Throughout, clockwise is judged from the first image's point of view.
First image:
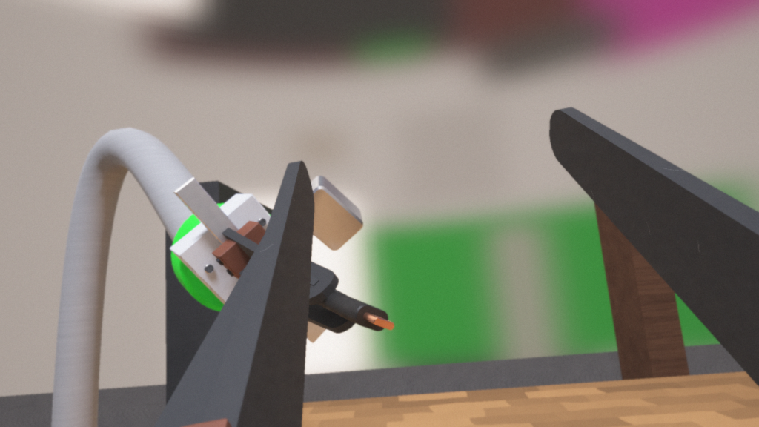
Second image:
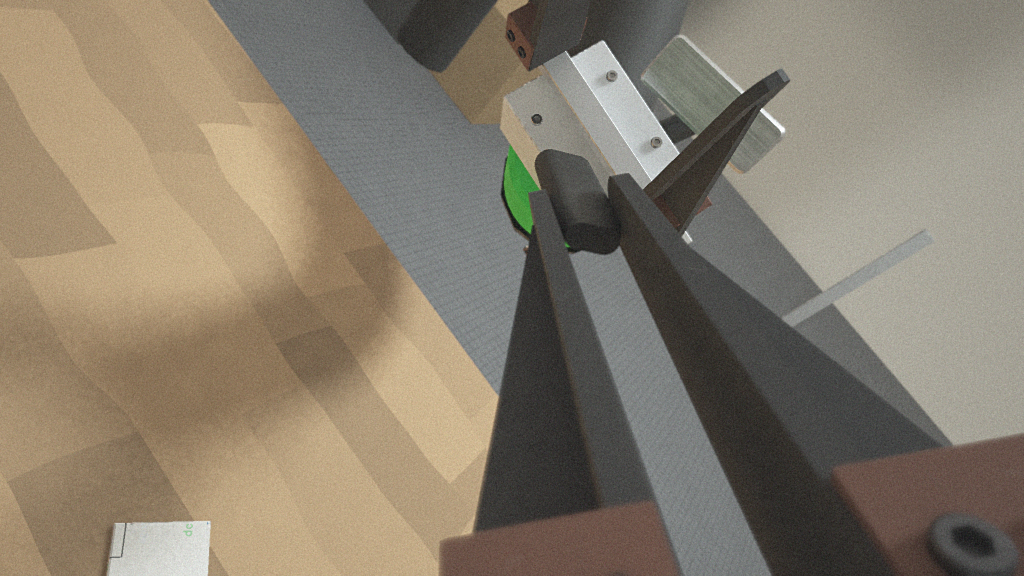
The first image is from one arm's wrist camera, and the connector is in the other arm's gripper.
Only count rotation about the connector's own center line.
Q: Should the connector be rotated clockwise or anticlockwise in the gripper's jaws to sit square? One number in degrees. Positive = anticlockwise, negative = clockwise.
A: -26
